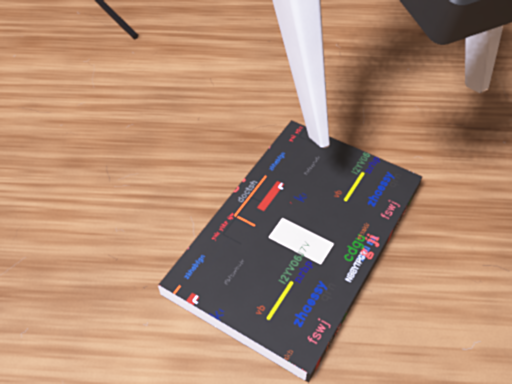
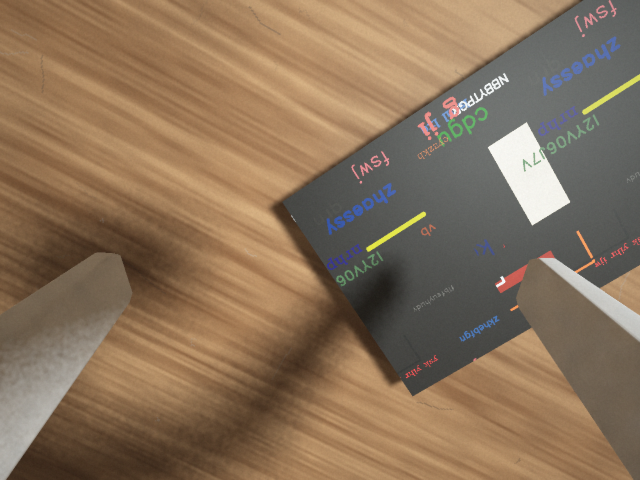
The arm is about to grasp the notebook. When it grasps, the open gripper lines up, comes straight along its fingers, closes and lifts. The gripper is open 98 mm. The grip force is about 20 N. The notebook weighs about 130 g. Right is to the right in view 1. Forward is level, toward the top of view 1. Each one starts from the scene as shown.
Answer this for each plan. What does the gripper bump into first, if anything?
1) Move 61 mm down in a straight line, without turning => The notebook
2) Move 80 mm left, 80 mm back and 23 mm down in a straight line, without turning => Nothing
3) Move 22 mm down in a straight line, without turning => Nothing
